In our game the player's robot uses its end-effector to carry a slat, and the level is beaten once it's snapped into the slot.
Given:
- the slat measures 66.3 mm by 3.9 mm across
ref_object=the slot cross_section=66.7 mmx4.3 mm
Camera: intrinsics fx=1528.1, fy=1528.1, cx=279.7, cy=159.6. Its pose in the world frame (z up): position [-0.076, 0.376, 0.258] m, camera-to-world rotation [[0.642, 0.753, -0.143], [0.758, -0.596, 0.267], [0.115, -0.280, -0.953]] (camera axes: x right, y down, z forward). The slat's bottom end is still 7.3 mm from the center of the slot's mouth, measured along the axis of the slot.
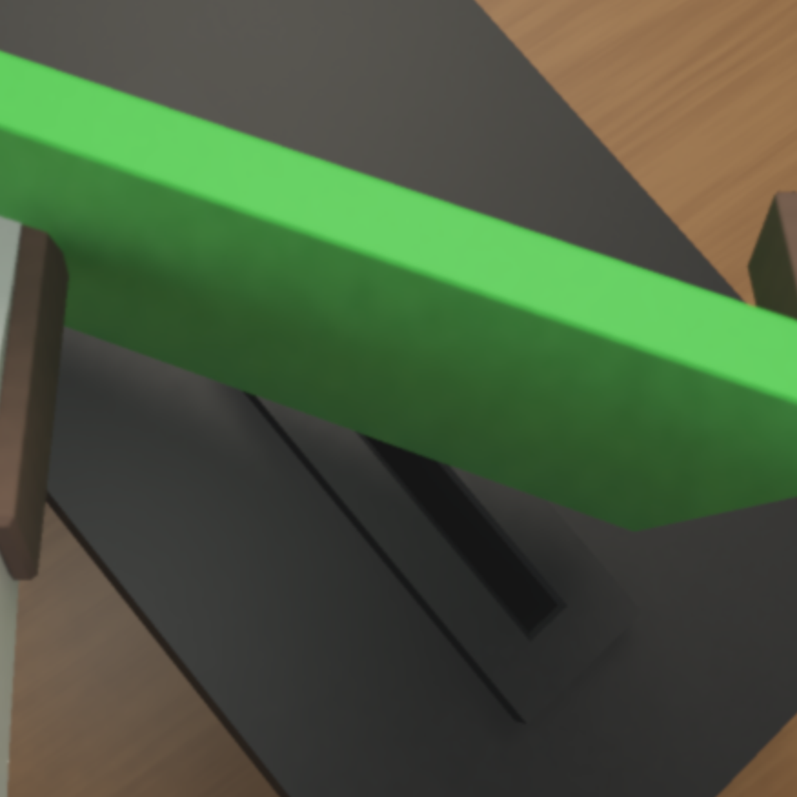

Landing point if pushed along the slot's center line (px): (313, 408)
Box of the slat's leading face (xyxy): [17, 275, 644, 531]
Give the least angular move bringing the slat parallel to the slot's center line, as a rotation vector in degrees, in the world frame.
[-7, 5, 0]
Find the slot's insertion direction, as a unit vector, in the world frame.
[0.00, 0.00, -1.00]
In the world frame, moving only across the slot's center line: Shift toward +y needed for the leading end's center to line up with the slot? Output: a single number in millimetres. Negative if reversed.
4.6
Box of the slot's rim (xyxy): [126, 126, 559, 633]
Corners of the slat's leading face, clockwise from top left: (31, 275), (644, 494), (633, 531), (17, 309)
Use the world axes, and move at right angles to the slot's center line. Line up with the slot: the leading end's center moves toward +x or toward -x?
-x
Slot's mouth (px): (337, 371)
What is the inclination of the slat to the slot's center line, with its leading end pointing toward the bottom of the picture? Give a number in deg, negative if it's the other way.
0
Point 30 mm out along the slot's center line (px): (389, 321)
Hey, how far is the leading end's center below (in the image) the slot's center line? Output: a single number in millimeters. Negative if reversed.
4.0
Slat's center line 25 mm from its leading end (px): (322, 363)
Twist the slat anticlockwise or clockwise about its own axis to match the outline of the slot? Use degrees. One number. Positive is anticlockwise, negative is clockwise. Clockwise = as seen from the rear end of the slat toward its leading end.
-30
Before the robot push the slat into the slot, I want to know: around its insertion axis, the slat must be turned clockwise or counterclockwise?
Clockwise
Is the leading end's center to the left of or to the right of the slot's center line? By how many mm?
2.6 mm left
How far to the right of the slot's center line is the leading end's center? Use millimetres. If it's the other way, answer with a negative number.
-2.6
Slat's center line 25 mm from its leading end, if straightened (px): (365, 361)
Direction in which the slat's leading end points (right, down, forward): [0.03, 0.27, 0.96]
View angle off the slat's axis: 7 degrees
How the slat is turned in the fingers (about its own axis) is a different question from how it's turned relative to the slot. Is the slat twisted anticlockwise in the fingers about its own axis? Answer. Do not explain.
No
